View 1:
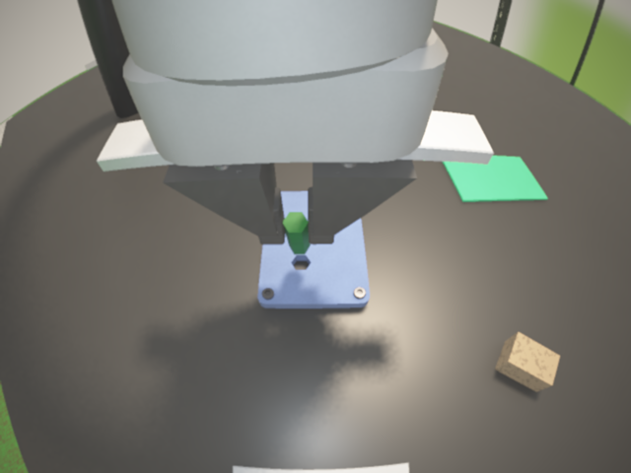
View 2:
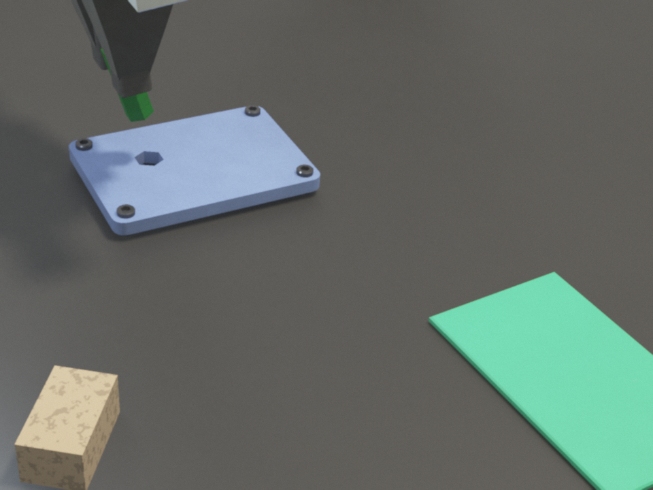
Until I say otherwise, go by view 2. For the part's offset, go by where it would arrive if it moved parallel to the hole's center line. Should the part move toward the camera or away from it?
away
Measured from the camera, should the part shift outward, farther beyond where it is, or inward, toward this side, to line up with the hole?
Outward
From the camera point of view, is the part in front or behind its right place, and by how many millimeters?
In front, 1 mm
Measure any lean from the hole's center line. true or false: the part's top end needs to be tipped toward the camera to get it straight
false
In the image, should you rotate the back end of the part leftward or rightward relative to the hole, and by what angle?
Rightward, 15.3°
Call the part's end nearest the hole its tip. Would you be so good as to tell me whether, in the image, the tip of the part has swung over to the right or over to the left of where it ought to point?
It has swung 15.3° over to the right.
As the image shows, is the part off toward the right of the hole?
No
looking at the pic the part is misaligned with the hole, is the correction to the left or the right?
to the right
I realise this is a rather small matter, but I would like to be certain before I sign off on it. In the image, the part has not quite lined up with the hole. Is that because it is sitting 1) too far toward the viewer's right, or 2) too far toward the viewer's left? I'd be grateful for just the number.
2
